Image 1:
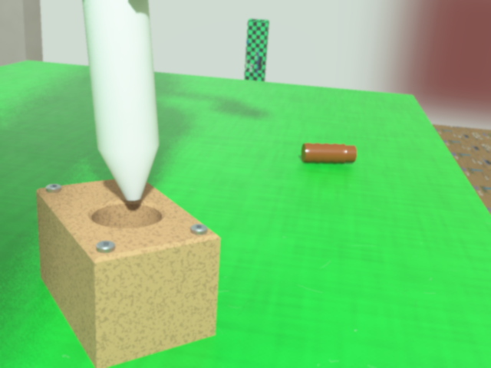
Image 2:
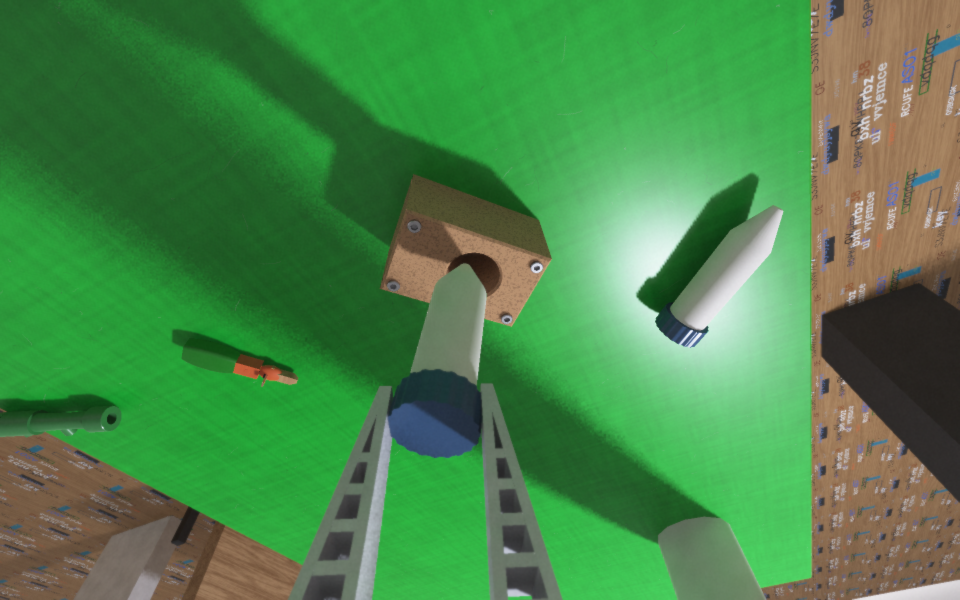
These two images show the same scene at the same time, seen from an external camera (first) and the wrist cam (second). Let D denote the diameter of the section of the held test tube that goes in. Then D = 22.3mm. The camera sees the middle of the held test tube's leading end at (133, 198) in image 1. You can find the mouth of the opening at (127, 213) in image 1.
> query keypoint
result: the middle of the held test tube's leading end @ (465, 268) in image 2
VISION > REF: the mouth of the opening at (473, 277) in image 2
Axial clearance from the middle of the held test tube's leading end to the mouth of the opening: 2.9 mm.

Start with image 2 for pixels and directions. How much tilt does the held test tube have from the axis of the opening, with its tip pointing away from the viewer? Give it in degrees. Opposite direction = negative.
0
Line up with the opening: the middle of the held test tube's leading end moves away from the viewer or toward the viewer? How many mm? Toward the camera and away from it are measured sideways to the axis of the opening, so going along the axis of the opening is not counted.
7 mm away
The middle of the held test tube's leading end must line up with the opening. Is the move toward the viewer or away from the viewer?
Away
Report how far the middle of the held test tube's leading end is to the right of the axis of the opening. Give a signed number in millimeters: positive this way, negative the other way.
-4
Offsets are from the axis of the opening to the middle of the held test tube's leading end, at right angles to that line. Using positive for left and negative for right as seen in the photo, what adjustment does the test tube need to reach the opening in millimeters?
-4 mm
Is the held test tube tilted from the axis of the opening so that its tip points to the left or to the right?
Right
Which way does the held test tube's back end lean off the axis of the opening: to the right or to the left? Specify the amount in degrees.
7° left
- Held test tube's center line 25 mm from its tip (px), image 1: (127, 132)
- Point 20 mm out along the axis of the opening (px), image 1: (127, 160)
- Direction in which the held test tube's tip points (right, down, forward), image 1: [0.04, 0.97, 0.26]
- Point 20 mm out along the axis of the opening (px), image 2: (474, 303)
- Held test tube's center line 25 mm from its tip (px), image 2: (458, 302)
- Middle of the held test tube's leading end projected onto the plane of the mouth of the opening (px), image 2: (465, 265)
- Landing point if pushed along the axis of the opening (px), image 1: (133, 205)
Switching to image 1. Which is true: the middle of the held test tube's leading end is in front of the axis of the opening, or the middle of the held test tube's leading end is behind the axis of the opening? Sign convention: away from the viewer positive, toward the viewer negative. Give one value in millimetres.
7
